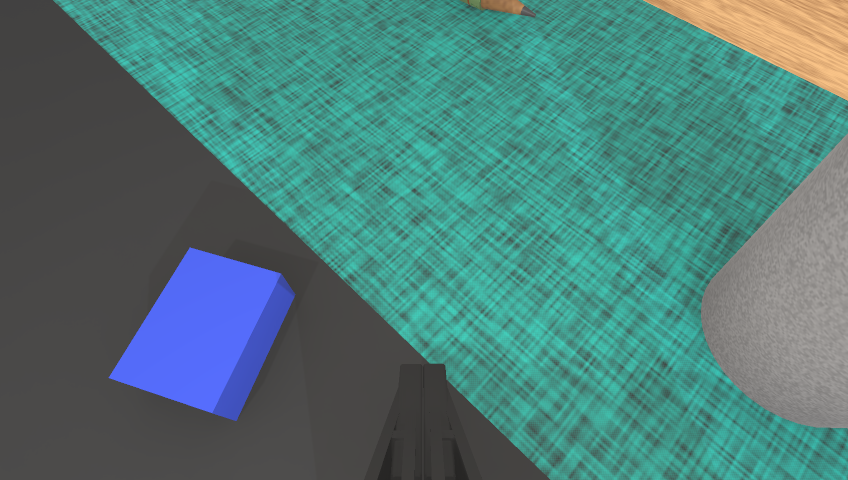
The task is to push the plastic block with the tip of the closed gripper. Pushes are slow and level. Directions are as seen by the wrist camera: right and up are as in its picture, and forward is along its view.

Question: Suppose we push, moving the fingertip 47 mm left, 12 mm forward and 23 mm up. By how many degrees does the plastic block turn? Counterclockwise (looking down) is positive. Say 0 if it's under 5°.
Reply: 17
